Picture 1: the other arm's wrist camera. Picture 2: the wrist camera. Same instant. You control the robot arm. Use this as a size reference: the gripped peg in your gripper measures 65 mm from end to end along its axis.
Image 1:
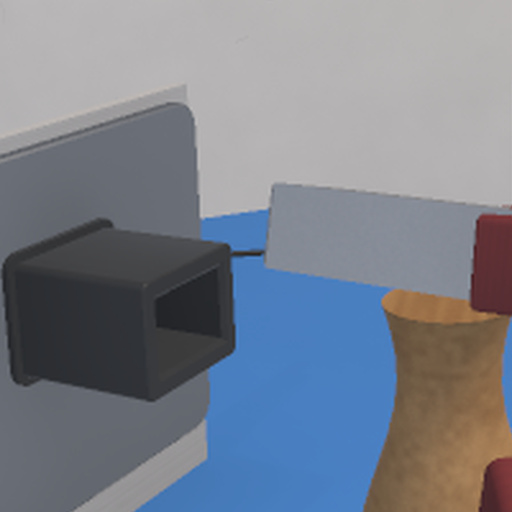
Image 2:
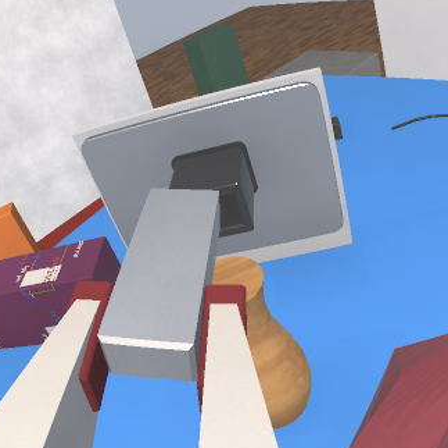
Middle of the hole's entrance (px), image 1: (192, 320)
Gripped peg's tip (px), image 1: (296, 225)
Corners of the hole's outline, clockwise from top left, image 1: (157, 300), (221, 267), (225, 338), (162, 376)
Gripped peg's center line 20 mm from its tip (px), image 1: (392, 238)
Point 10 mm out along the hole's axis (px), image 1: (235, 327)
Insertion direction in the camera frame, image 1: [-0.84, -0.08, 0.54]
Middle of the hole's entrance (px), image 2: (210, 215)
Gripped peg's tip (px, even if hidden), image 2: (186, 206)
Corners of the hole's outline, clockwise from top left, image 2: (177, 206), (232, 194), (242, 224), (189, 235)
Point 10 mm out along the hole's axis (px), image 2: (208, 230)
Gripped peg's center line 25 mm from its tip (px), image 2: (174, 254)
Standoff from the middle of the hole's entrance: 25 mm
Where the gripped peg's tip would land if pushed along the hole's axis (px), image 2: (193, 170)
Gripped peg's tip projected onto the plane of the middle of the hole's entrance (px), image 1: (187, 213)
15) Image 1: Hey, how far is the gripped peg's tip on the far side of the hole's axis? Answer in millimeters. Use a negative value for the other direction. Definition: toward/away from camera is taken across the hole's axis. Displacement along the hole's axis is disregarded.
-7
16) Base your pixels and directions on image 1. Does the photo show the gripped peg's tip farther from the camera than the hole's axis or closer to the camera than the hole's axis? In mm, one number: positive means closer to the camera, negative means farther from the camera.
7
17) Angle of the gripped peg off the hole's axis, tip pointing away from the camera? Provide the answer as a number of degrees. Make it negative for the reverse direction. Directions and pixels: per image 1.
2
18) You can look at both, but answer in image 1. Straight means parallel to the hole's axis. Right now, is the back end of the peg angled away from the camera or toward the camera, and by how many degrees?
Toward the camera, 2 degrees
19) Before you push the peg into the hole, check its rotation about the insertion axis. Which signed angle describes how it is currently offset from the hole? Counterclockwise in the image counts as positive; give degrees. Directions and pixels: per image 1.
-15°
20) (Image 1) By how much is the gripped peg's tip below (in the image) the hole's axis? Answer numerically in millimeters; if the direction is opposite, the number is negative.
-21
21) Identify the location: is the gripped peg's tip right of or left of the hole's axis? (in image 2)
Left
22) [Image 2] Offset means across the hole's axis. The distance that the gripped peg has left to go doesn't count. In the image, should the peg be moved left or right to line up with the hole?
Right
